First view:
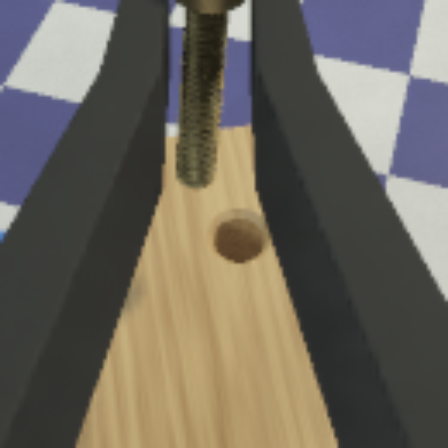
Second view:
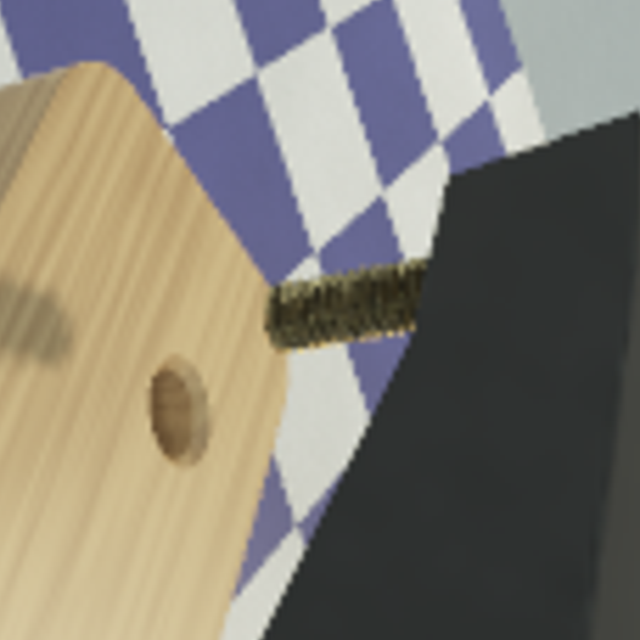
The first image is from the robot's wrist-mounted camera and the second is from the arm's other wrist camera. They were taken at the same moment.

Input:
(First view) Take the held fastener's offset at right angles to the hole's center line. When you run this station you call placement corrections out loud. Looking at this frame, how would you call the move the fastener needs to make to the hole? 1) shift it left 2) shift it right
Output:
2
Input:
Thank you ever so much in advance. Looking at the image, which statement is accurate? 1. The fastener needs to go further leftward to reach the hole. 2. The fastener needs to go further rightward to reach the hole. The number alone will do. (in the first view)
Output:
2
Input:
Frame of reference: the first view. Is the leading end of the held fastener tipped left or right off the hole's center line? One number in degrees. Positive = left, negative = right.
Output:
4
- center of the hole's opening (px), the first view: (239, 235)
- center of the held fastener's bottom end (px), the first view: (195, 173)
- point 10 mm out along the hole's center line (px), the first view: (239, 188)
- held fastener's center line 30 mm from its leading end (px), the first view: (206, 13)
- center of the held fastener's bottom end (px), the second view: (277, 319)
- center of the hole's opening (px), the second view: (180, 411)
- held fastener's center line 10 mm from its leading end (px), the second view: (385, 299)
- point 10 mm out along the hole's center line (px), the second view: (281, 387)
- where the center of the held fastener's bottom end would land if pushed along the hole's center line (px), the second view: (151, 350)
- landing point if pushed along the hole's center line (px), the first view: (196, 233)
